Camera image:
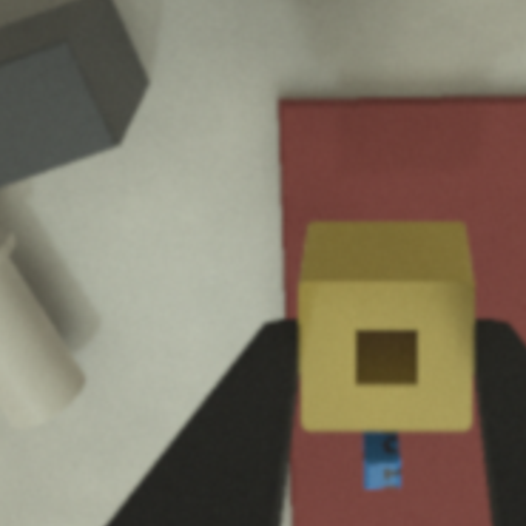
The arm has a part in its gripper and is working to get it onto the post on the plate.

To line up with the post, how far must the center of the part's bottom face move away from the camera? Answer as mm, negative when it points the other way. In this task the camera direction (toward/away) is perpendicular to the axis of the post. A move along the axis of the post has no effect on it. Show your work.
Leading end at (386, 291), post at (382, 475)
Gap along the axis ≈ 3.7 mm
Pushed straight on, it lands at (385, 279)
Its miss has a component of 195.3 px closer to the camera
Scale that way ≈ 5.19 px/mm
Offset = 195.3 / 5.19 = 37.6 mm
Final answer: 37.6

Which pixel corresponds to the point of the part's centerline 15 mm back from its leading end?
(386, 344)

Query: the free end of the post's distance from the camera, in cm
19.8 cm

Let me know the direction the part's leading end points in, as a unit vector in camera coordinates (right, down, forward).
[0.00, -0.31, 0.95]
